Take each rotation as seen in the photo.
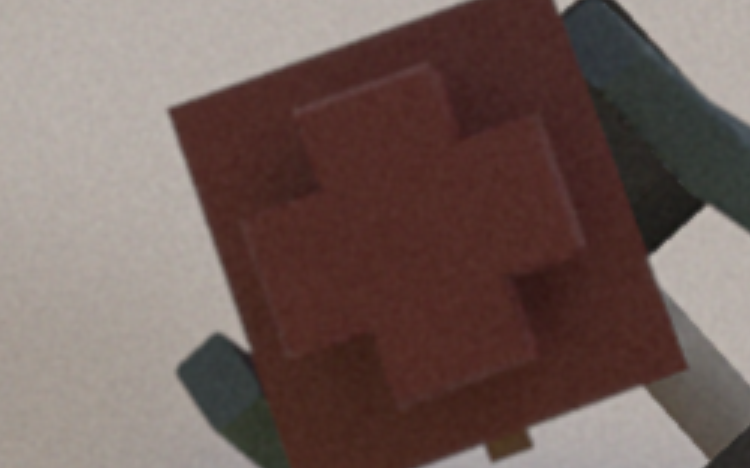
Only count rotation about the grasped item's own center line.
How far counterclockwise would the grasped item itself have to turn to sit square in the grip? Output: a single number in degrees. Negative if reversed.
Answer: 22
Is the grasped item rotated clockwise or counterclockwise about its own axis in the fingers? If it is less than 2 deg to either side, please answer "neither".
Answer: clockwise
